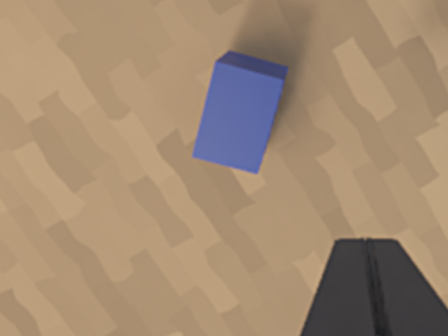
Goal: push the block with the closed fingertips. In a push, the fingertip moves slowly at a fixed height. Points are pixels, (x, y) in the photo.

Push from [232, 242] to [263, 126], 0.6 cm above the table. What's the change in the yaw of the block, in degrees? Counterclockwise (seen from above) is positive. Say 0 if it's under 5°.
18
